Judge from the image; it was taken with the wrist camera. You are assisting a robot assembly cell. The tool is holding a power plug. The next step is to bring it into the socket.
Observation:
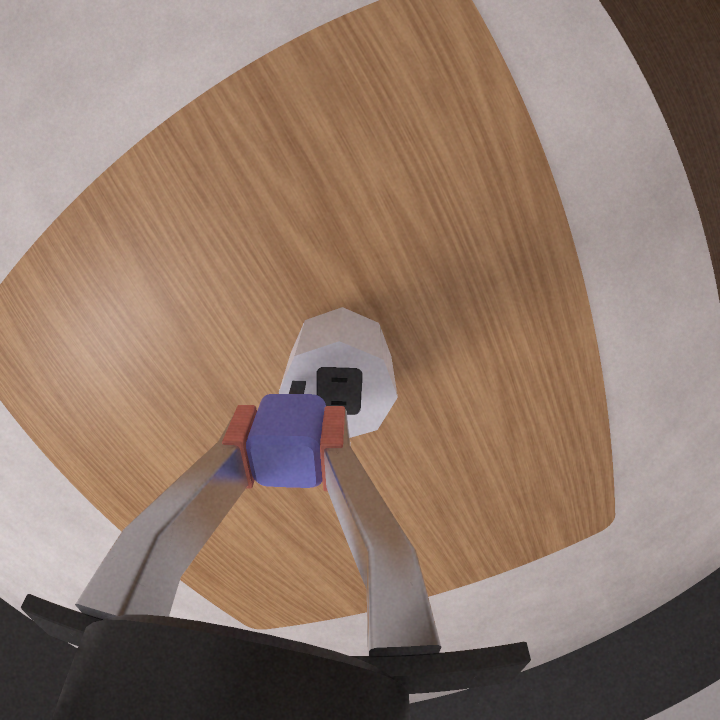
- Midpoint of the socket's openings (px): (339, 391)
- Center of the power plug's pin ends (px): (300, 393)
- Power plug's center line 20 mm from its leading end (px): (294, 418)

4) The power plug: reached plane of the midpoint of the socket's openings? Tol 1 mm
Yes
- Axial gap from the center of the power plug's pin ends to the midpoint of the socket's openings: 0.2 mm
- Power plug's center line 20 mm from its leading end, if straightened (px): (294, 419)
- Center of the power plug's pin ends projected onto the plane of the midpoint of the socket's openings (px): (300, 393)

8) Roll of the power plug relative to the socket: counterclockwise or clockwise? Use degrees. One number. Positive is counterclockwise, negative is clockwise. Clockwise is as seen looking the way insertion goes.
3

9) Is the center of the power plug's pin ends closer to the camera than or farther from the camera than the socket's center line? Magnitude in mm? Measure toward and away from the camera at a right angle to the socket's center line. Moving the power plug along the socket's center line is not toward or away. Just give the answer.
3.9 mm farther

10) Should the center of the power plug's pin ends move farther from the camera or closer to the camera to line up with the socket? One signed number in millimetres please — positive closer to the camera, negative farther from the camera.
3.9
